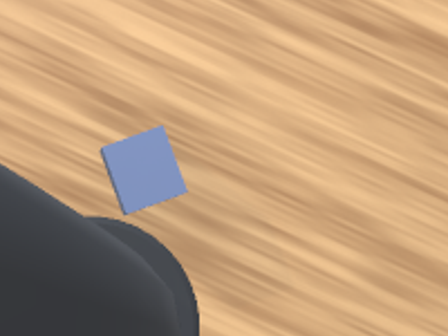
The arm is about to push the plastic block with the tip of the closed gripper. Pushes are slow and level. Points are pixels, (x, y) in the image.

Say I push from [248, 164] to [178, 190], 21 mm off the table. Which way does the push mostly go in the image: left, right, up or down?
left

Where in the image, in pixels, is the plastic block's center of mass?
[142, 171]

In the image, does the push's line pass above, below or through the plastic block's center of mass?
Below it

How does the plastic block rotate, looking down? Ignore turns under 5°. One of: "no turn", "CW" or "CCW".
CW
